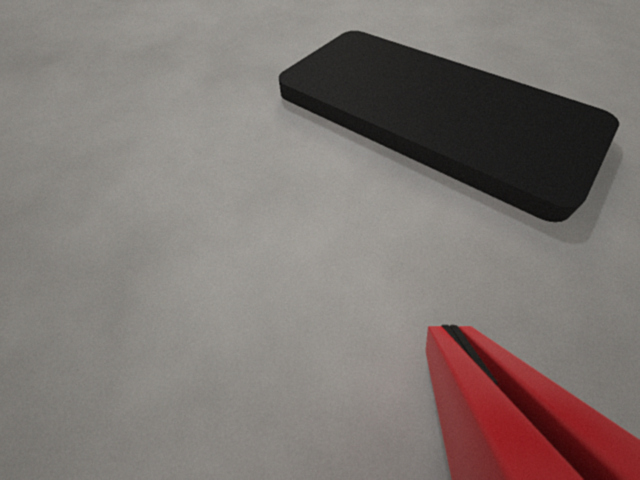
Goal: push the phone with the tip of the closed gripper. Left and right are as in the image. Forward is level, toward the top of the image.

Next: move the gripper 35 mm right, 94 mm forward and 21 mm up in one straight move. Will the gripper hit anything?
No

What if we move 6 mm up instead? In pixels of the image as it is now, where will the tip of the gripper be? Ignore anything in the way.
(453, 330)

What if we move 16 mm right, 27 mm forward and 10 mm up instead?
(485, 246)
